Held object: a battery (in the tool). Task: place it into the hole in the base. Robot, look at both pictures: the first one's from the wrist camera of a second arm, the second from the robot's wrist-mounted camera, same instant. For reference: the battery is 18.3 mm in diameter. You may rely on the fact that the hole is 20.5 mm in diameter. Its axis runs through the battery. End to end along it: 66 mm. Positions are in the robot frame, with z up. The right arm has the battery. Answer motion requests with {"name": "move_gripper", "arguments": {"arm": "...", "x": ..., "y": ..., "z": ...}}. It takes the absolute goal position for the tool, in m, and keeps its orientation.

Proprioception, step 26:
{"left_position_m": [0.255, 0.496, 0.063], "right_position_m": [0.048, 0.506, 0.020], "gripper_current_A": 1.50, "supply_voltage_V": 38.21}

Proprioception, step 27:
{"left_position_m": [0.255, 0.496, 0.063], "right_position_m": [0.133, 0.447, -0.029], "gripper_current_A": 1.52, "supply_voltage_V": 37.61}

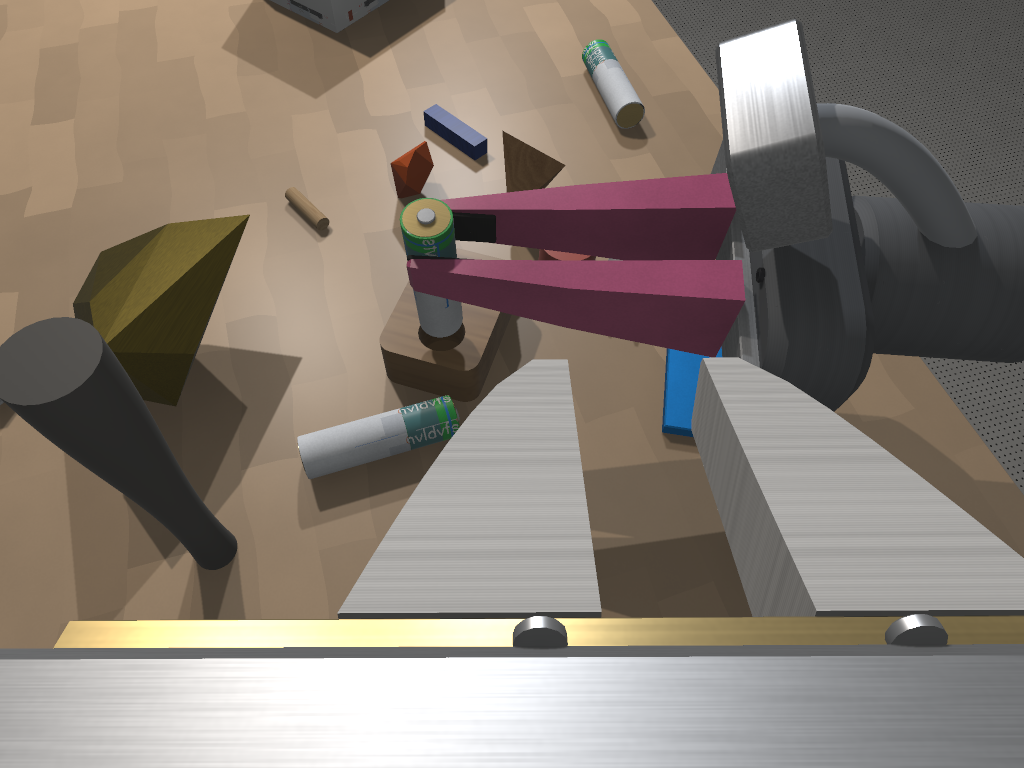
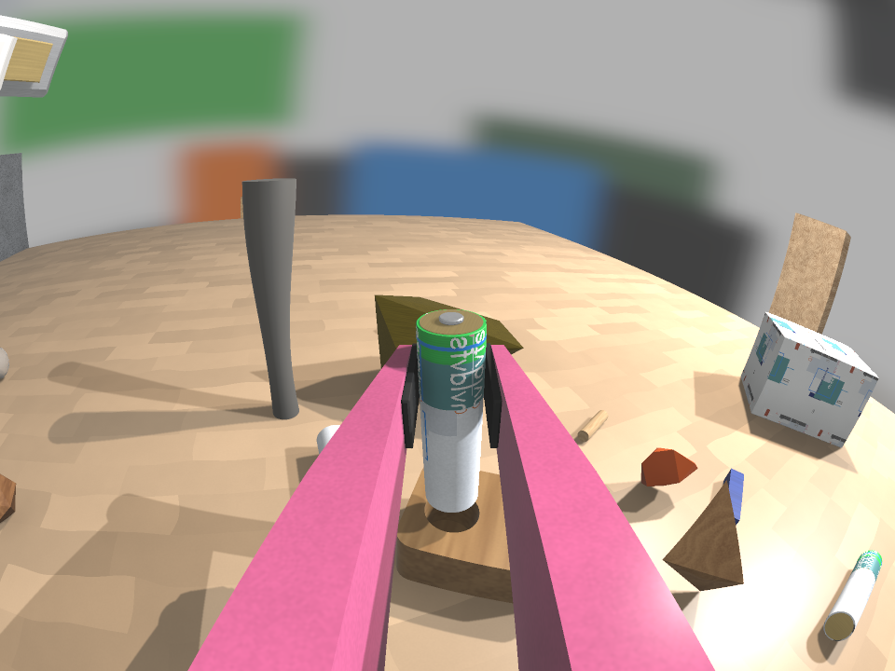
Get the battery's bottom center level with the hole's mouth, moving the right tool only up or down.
{"name": "move_gripper", "arguments": {"arm": "right", "x": 0.133, "y": 0.447, "z": -0.040}}

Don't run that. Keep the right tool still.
{"name": "move_gripper", "arguments": {"arm": "right", "x": 0.133, "y": 0.447, "z": -0.029}}
